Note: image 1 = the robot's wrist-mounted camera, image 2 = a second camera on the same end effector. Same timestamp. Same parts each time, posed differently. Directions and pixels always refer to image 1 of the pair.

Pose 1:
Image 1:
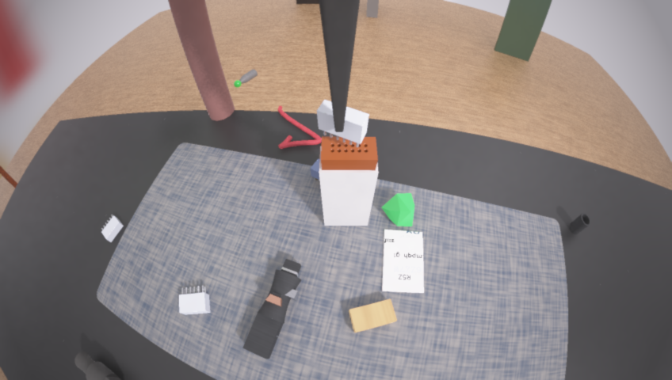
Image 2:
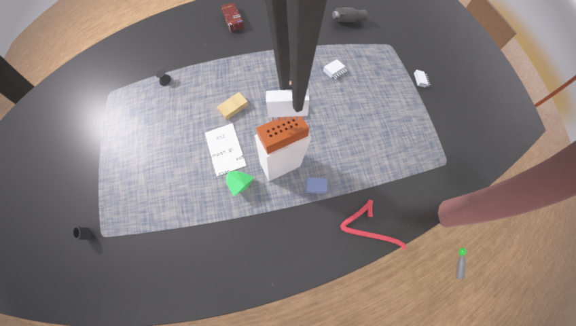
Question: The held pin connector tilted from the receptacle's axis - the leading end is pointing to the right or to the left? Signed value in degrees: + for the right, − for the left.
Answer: 0
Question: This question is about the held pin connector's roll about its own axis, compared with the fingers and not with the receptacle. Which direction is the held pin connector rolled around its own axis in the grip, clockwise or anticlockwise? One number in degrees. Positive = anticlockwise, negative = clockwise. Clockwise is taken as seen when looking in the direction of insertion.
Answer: -25
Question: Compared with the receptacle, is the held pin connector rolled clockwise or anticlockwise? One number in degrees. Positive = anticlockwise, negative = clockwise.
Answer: -25
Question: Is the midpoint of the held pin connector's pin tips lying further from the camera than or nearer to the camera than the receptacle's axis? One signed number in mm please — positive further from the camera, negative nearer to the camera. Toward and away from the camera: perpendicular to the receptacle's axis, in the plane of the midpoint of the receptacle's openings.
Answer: -0.4
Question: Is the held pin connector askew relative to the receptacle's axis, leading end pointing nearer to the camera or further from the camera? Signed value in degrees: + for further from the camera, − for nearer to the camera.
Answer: 2
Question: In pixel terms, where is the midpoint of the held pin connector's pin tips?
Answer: (342, 137)
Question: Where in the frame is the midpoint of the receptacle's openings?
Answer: (349, 147)
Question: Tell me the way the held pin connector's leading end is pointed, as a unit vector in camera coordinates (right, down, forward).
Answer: [0.00, 0.43, 0.90]

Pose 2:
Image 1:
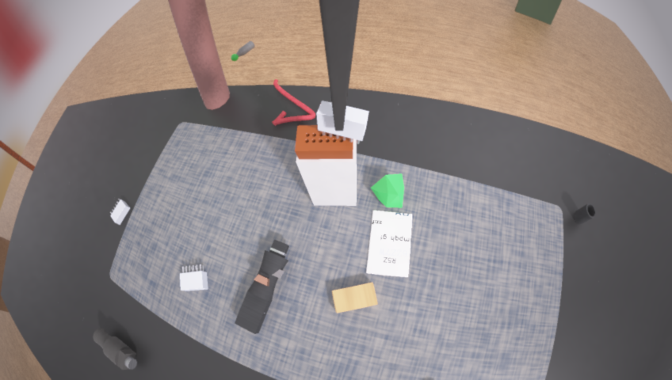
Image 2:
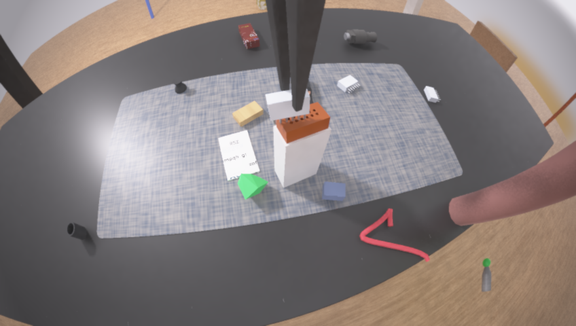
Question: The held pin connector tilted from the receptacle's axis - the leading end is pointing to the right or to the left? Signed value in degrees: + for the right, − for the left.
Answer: -5
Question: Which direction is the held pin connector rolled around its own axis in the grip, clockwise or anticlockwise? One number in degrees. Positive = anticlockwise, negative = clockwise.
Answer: -16
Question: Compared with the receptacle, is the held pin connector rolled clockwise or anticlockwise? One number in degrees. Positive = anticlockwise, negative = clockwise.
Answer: -14
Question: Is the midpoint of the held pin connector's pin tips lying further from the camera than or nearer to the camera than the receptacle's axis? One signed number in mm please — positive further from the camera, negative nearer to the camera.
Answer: -2.7
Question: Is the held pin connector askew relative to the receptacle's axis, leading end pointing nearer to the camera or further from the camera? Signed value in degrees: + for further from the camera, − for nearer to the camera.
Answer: -3
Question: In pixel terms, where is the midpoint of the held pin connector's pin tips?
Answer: (341, 135)
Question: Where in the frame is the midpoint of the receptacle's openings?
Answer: (324, 137)
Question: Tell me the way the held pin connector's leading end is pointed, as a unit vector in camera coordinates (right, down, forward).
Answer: [-0.02, 0.38, 0.93]

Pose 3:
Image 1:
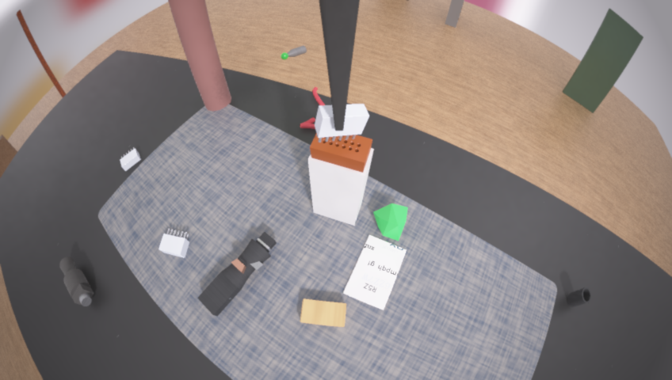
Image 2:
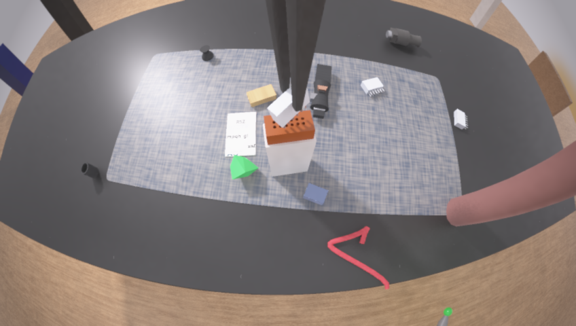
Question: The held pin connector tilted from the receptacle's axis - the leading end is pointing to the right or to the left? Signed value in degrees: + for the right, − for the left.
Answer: -13
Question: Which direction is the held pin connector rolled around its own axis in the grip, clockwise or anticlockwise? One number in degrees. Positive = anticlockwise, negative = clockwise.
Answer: 16
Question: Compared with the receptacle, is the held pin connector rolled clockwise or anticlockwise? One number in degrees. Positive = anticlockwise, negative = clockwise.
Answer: 34
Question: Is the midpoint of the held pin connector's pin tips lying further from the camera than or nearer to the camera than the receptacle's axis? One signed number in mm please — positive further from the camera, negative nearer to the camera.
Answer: -0.1
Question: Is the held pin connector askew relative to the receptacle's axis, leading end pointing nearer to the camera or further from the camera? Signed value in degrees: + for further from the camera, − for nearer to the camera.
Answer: -3
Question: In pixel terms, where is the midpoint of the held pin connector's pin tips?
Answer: (335, 137)
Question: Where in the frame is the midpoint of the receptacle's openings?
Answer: (341, 143)
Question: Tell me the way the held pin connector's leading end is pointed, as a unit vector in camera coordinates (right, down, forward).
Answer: [-0.22, 0.47, 0.86]

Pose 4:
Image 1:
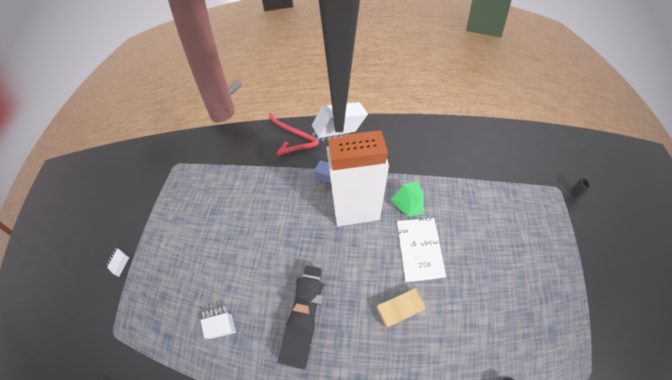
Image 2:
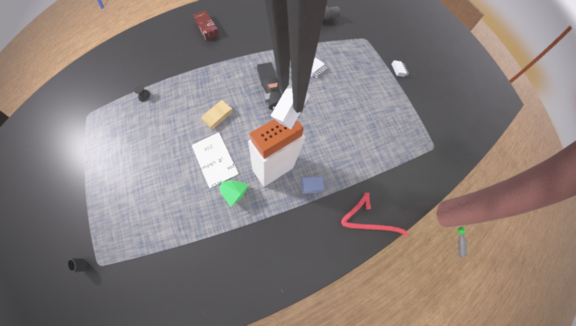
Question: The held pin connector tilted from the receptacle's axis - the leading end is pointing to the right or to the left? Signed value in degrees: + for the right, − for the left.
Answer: -26
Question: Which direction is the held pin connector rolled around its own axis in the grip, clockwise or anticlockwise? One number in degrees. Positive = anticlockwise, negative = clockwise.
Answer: 28
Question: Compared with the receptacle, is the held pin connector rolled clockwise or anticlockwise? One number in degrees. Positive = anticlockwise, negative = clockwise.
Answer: 22
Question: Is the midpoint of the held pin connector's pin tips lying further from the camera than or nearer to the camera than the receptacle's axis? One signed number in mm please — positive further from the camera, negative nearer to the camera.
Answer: -0.1
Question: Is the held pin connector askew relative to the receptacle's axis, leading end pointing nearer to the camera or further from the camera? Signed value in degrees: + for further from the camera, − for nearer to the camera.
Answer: -3
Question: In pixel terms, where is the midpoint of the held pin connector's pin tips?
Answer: (329, 135)
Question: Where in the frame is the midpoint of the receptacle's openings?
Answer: (357, 144)
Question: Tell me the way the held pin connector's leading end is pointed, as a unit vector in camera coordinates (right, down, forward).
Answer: [-0.40, 0.46, 0.79]

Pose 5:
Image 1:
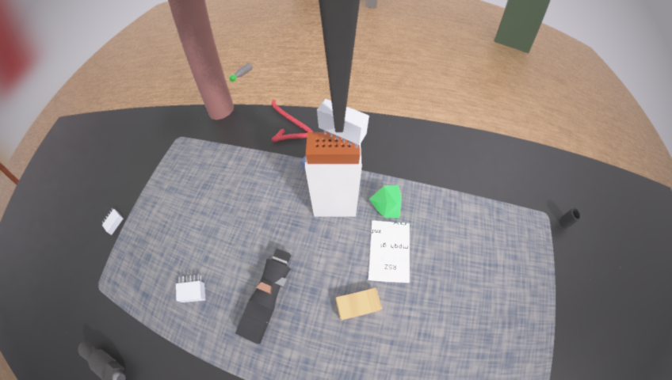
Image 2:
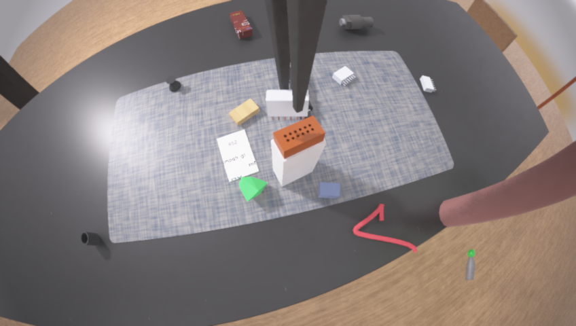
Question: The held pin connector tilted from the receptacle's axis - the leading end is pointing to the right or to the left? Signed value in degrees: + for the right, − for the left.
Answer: 0
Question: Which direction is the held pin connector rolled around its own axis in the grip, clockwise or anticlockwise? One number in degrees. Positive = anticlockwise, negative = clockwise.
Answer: -28
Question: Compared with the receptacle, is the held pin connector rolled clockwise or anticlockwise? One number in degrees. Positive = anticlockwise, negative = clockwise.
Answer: -28
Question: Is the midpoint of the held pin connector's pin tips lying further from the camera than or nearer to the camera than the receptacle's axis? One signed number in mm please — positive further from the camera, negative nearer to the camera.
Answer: -8.1
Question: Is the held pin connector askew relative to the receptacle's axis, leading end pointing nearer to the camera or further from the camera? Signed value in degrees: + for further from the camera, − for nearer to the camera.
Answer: 1
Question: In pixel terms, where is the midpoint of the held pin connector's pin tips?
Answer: (342, 137)
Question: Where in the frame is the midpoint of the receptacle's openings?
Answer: (333, 142)
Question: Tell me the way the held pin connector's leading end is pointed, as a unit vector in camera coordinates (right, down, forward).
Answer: [0.00, 0.42, 0.91]

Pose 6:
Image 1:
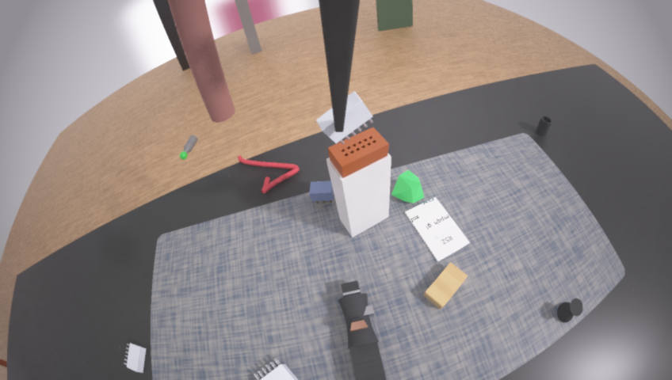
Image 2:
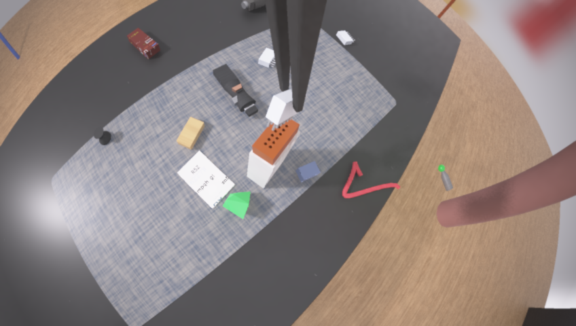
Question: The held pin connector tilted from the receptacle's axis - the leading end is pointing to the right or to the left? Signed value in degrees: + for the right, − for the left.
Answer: 23
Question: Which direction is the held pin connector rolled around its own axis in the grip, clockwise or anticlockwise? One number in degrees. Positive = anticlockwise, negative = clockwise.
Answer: 24
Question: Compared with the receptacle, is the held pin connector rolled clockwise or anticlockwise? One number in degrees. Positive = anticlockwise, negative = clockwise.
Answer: -6
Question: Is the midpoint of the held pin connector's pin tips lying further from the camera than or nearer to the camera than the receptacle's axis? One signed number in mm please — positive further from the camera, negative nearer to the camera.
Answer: -0.8
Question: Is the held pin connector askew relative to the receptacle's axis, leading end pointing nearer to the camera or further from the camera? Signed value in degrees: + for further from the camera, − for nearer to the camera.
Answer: 15
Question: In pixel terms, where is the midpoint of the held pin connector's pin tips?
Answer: (355, 130)
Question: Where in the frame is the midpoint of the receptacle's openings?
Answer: (358, 145)
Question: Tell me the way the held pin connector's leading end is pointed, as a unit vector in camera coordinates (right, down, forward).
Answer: [0.45, 0.27, 0.85]
